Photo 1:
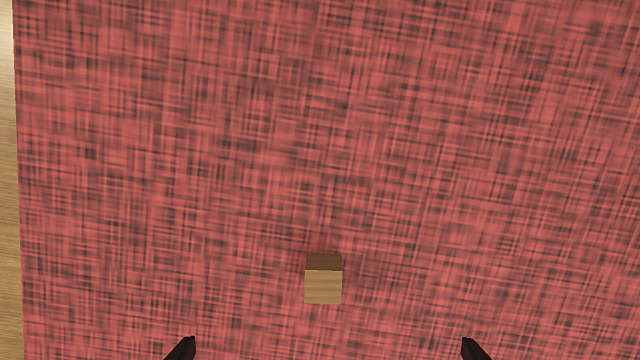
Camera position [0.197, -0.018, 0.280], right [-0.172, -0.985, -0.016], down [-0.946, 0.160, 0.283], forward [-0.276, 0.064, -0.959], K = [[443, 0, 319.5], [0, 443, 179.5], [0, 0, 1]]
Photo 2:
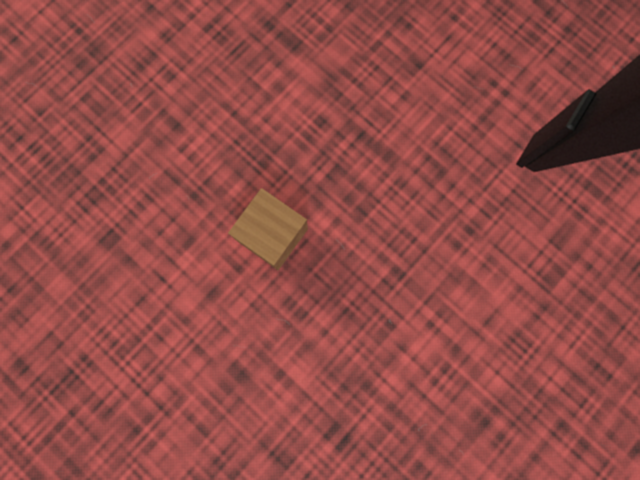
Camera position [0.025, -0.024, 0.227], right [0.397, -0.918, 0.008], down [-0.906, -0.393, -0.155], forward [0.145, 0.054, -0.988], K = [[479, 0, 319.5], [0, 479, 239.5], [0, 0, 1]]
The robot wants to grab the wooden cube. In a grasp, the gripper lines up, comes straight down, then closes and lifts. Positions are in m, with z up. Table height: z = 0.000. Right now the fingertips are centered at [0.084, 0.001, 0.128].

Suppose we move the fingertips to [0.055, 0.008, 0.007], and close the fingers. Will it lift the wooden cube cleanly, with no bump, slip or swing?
Yes

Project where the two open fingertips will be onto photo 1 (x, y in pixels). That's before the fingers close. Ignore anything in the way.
[247, 268] and [404, 269]

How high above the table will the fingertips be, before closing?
0.007 m
